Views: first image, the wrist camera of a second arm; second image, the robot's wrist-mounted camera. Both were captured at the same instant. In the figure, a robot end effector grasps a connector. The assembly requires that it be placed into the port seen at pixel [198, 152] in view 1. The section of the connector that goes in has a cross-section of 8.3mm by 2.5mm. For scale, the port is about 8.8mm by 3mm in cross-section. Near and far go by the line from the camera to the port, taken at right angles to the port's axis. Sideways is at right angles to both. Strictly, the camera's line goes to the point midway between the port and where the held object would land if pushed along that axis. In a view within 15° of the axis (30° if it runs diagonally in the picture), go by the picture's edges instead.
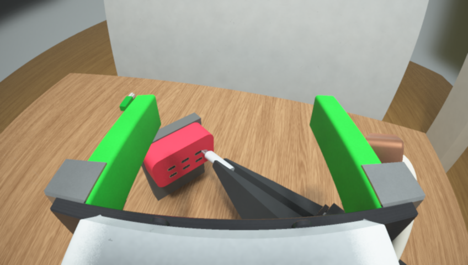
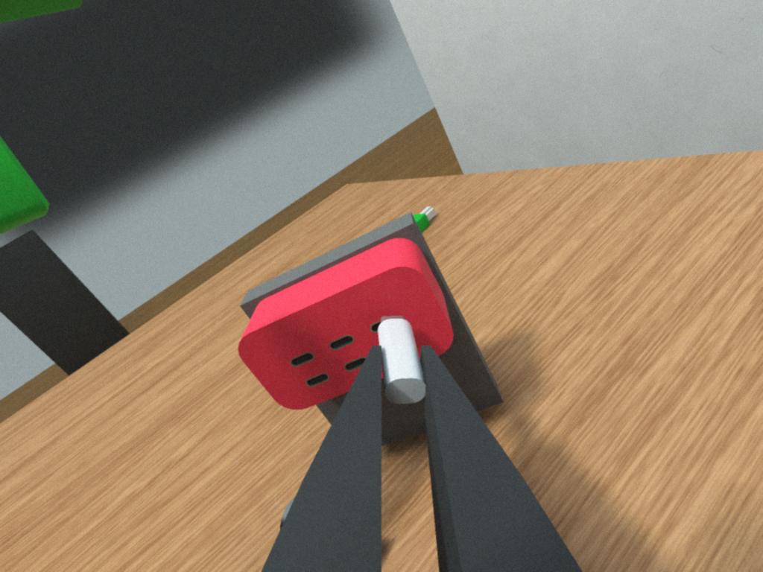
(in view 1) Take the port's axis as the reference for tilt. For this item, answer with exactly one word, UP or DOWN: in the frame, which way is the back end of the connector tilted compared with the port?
UP
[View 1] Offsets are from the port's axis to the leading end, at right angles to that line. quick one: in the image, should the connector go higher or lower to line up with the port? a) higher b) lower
b
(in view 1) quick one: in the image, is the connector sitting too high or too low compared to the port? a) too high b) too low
a
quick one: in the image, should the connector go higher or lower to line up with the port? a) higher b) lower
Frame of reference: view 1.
b
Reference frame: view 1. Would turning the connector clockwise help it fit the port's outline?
No.
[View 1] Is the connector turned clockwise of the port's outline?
Yes.
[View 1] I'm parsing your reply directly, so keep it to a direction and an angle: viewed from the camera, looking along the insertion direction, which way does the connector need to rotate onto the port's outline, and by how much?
counterclockwise 27.1°
